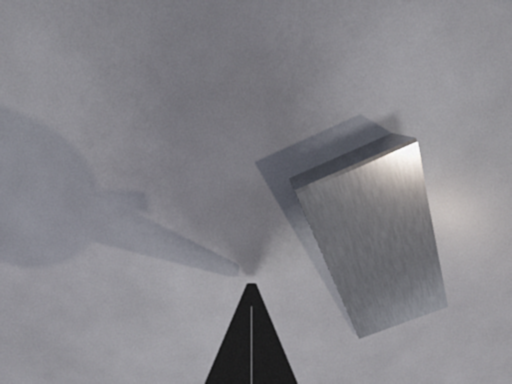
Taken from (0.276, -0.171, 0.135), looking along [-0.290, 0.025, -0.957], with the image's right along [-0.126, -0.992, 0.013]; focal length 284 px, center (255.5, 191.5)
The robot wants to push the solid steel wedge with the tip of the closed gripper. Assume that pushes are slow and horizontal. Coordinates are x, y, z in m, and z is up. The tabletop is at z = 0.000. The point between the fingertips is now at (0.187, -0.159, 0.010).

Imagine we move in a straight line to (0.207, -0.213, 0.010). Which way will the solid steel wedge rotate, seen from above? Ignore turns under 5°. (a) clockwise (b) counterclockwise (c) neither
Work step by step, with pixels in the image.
The push goes from (251, 288) to (355, 241).
In the image, it goes mostly right.
The center of mass is at (370, 230). Projected to the push's height, it's at (373, 233).
The push's line passes through the center of mass.
Pushing right, through the center of mass, slides it with almost no turn.
Answer: c

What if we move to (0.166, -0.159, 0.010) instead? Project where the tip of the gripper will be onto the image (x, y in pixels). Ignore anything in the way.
(256, 322)
